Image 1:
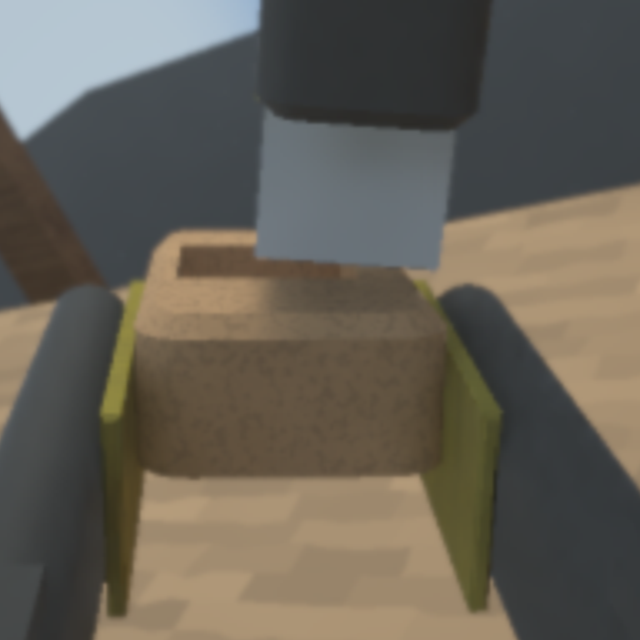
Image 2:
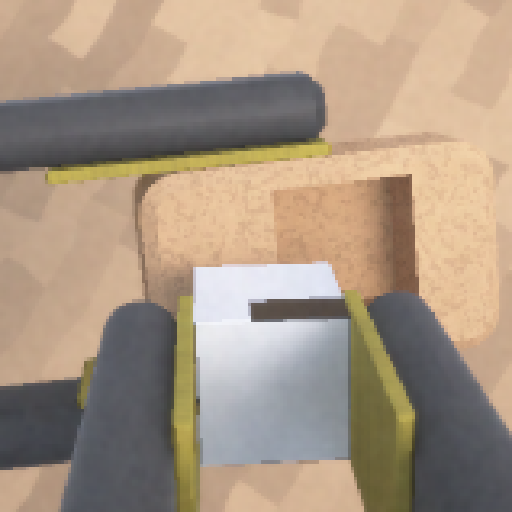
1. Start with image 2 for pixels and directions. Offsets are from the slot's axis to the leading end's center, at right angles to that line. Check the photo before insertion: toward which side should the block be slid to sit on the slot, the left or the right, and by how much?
The right, 13.9 mm

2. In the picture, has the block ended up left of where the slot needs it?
Yes

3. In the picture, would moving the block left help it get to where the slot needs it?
No

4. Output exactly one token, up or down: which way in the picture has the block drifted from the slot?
down

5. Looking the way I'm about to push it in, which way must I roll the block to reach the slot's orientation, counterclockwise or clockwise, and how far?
Counterclockwise, 3.7°.

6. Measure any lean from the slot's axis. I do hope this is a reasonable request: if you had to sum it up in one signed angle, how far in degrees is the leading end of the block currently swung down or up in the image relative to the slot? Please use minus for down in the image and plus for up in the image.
+4.0°

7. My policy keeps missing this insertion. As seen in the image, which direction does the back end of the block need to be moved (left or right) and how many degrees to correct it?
Right, 7.0 degrees

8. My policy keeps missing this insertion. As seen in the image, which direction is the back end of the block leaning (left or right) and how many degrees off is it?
Left, 7.0 degrees
